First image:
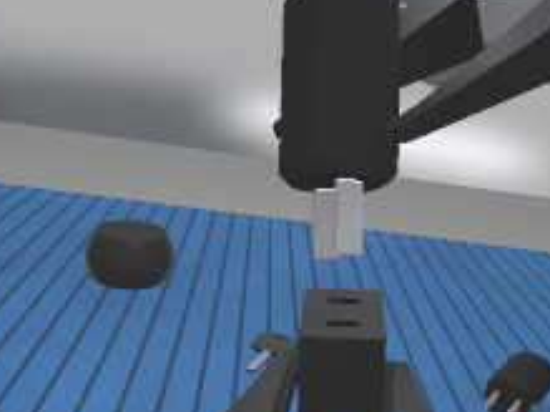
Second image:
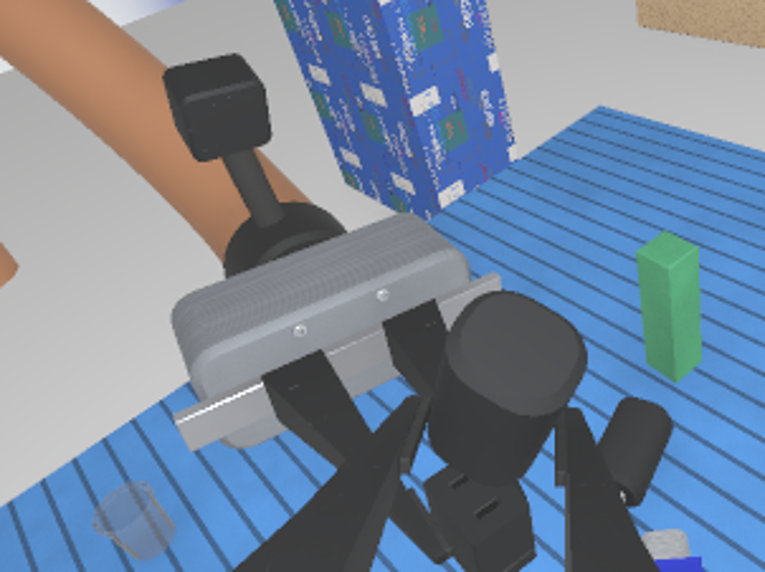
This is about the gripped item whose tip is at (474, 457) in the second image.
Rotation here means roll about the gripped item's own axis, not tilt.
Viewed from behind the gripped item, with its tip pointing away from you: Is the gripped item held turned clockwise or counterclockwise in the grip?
clockwise
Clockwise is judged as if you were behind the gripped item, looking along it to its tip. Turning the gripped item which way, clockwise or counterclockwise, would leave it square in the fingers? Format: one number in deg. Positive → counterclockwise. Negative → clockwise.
24
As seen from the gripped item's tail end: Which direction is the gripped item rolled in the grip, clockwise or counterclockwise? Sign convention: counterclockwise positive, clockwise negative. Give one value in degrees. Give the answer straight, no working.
-24
